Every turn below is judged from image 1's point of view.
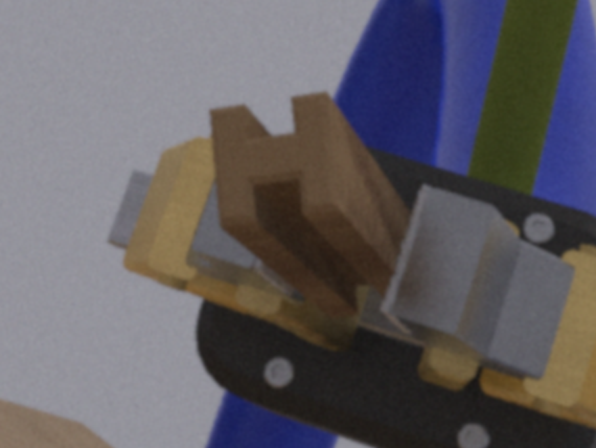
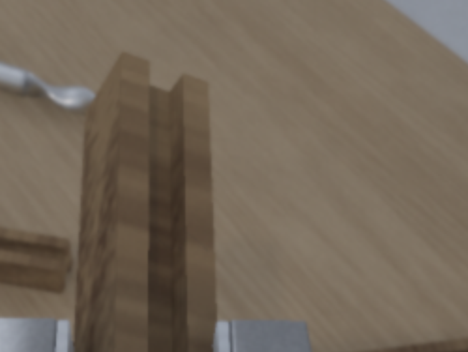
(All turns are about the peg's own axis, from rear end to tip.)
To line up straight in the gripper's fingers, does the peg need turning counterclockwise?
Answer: no
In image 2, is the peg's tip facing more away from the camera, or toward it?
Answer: away
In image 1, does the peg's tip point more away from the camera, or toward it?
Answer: toward
